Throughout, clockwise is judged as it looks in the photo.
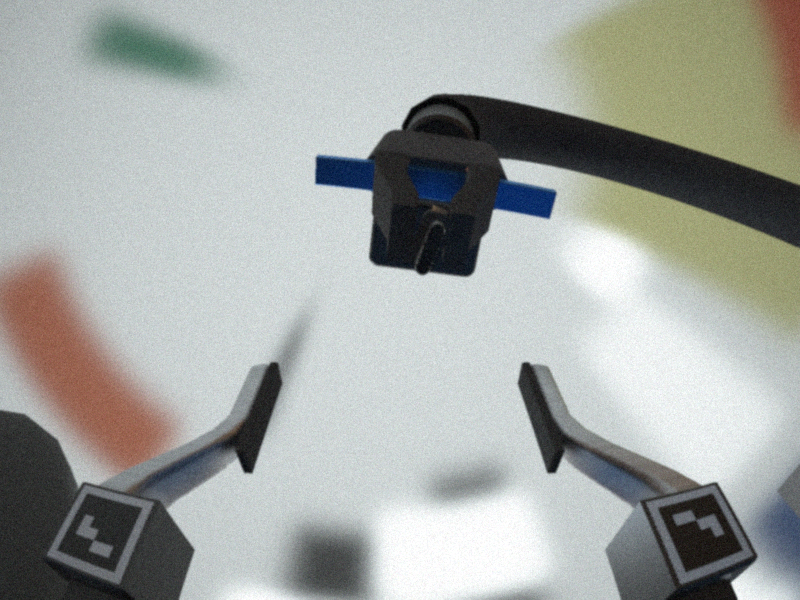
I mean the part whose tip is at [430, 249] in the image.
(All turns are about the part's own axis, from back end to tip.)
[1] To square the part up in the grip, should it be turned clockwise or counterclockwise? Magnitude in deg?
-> counterclockwise, 13 deg
